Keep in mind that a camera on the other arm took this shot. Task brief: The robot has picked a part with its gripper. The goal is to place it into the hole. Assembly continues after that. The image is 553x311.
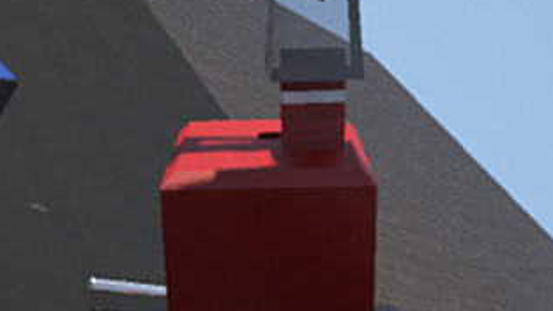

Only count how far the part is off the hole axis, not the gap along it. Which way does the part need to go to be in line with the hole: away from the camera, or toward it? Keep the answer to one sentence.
It needs to go away from the camera.
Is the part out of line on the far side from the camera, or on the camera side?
On the camera side, 8 mm.
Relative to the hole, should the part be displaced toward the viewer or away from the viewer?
Away from the viewer
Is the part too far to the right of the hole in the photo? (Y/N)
Y
